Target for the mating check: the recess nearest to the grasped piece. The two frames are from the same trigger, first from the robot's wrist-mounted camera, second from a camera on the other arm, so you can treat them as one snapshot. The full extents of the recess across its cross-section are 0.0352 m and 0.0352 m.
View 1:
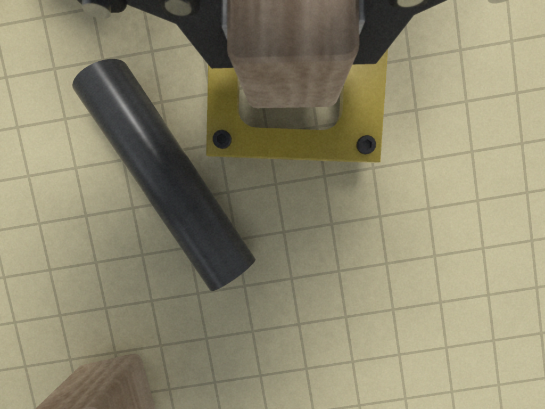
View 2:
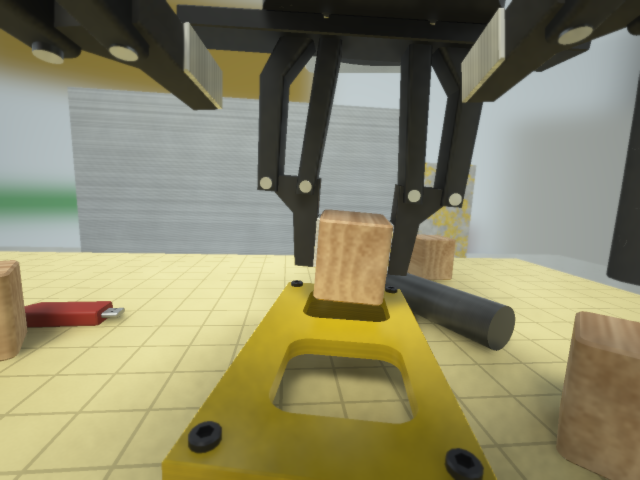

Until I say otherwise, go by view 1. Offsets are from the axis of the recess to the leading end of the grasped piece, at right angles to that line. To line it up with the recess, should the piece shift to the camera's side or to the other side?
the camera's side

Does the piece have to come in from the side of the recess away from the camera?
Yes

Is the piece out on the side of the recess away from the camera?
Yes

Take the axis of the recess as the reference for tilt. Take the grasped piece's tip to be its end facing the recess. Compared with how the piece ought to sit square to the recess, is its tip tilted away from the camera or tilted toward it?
Toward it

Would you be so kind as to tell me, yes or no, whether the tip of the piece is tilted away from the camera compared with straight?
No

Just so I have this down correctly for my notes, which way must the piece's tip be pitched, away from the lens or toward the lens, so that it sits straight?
Away

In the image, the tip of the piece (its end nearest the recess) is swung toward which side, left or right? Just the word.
right

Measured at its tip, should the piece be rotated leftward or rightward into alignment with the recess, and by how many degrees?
Leftward, 3.6°

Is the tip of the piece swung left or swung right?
It's swung right.

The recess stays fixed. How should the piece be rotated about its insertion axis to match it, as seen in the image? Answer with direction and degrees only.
clockwise 2.4 degrees

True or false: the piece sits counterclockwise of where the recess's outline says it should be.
True.

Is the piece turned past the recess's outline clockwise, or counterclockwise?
counterclockwise
